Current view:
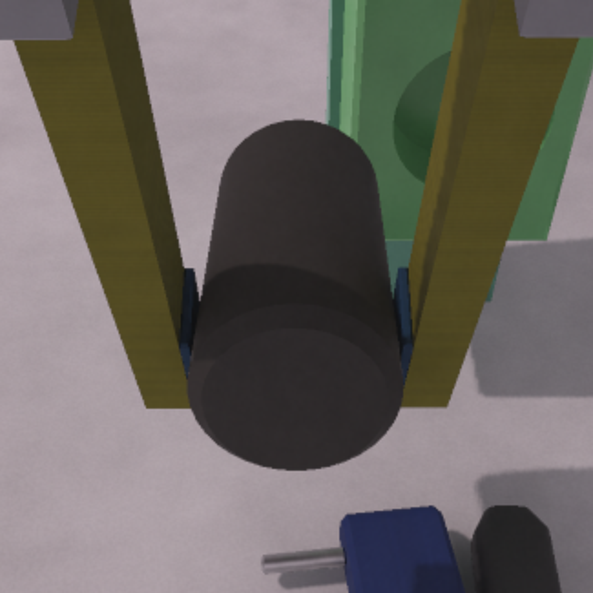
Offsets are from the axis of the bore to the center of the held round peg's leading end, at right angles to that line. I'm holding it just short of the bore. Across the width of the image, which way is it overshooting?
To the left.
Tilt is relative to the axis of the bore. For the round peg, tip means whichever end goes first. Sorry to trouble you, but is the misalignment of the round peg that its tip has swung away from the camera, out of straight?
Yes
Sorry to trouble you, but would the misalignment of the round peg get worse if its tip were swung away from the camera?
Yes
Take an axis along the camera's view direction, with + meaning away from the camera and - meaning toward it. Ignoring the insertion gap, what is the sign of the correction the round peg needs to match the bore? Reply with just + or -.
+
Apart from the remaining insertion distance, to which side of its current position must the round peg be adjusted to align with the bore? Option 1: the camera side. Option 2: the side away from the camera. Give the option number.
2
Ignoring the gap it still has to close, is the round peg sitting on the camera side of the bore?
Yes
